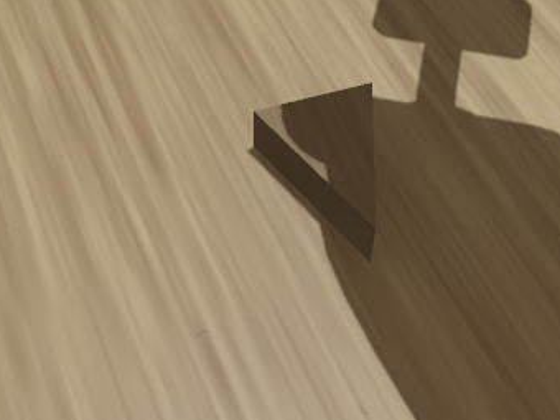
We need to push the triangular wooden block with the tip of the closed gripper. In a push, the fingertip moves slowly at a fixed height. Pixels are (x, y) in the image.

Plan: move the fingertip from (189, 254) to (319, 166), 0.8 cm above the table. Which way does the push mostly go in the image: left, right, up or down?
right

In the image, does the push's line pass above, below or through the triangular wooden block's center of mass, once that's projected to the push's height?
Through it

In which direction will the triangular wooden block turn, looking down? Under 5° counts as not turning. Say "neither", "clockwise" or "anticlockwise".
neither
